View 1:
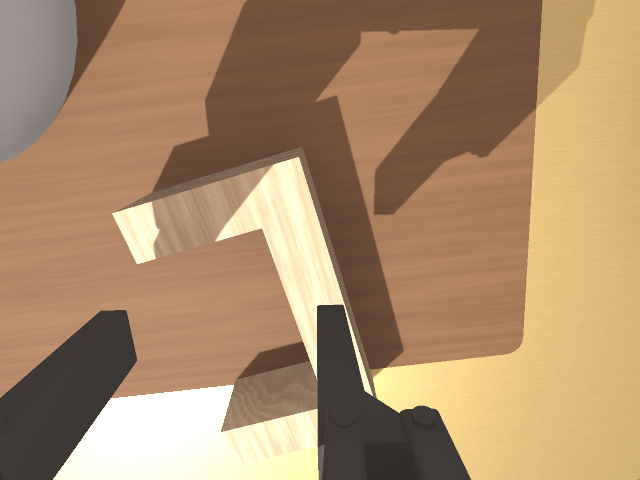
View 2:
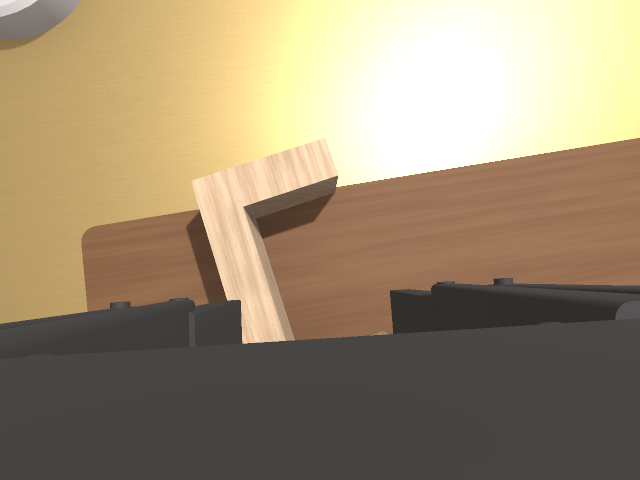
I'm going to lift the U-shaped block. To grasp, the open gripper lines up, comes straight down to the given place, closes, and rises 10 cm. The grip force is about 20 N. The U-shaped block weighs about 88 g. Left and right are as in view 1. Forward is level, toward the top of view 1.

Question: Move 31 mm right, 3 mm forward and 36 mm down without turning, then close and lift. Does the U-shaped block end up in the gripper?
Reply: Yes

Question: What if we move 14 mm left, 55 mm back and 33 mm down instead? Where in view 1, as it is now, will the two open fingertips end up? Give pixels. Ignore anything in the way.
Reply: [154, 399] and [286, 396]

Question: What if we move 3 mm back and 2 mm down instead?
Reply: [136, 341] and [317, 337]
